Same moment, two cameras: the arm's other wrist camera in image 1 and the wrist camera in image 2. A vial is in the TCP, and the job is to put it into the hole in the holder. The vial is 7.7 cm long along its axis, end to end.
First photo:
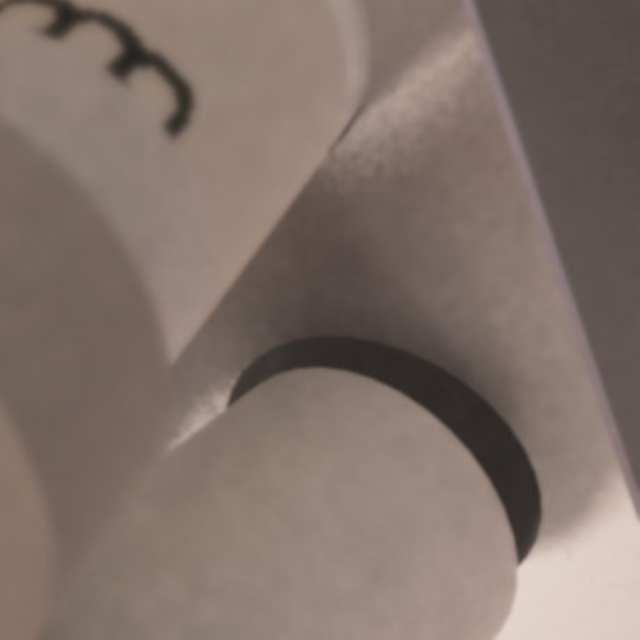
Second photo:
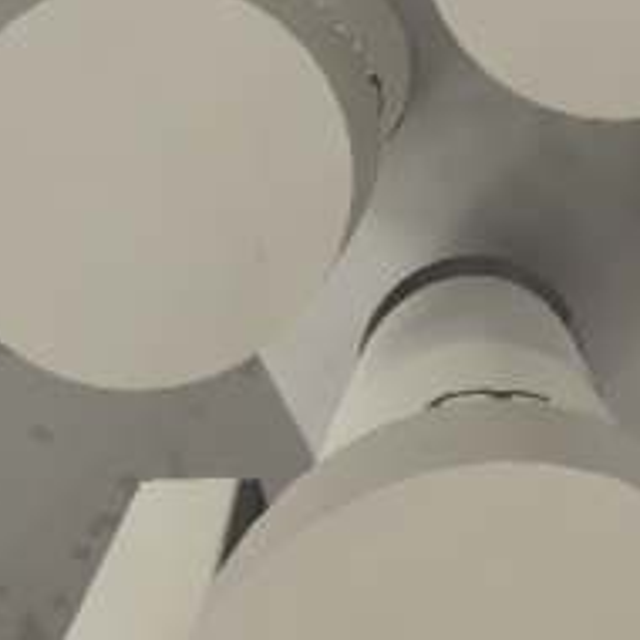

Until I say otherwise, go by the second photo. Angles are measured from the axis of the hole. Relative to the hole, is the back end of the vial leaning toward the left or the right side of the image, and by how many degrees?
Toward the right side, 3 degrees
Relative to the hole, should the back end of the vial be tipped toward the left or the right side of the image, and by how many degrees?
Toward the left side, 3 degrees
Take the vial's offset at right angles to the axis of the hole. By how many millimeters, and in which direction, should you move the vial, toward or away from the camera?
0.8 mm toward the camera
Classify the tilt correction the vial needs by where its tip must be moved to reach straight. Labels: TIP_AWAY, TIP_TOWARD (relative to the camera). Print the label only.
TIP_TOWARD
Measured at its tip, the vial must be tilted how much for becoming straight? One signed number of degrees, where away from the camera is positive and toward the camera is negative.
-13°
